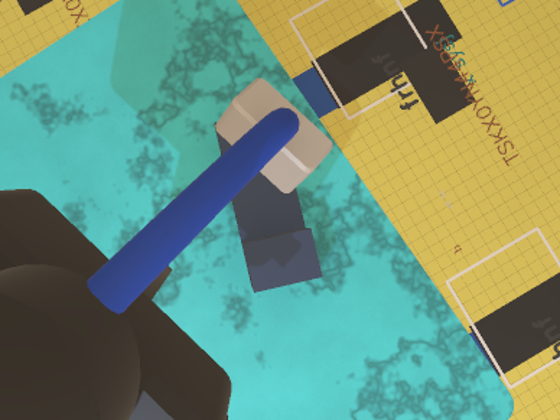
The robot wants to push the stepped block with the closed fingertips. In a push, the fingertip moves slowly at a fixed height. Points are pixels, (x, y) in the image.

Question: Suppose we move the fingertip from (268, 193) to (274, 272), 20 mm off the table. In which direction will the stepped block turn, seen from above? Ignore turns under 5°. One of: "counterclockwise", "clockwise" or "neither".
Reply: neither
